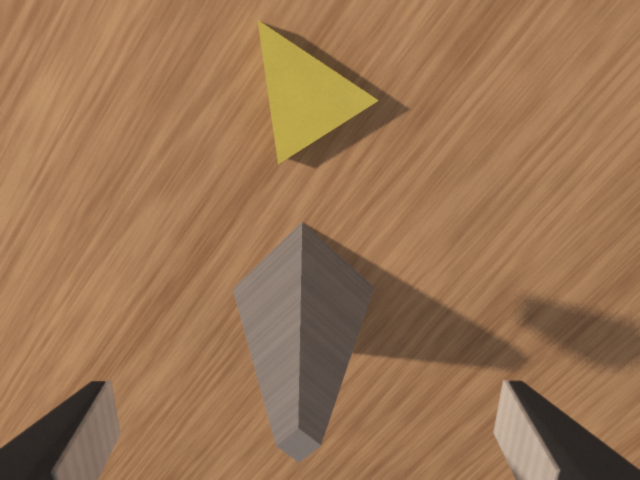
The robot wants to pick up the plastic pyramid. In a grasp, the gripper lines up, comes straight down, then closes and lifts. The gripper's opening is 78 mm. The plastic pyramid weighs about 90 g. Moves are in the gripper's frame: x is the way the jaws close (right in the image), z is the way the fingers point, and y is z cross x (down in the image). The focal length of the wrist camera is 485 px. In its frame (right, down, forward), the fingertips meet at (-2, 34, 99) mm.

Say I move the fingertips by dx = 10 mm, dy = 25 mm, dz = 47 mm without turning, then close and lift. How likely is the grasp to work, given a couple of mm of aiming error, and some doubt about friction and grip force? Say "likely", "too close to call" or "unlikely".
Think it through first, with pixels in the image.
Open fingertips: (215, 366) and (463, 366)
Their height above the table: 85 mm
Way in: clear.
The fingers overlap it by 3 mm from their tips.
They only catch its edge, so the first finger pushes it aside.
Answer: unlikely

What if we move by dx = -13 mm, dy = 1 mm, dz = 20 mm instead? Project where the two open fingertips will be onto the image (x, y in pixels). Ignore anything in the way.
(92, 351) and (414, 352)

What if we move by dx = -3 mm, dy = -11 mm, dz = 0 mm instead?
(90, 361) and (489, 361)

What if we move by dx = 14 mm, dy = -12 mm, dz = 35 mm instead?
(214, 276) and (510, 278)

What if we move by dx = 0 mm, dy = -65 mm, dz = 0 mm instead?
(56, 68) and (559, 74)

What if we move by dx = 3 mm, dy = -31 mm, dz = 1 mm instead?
(114, 265) and (538, 267)

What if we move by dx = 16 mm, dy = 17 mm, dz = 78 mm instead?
(246, 296) and (458, 296)
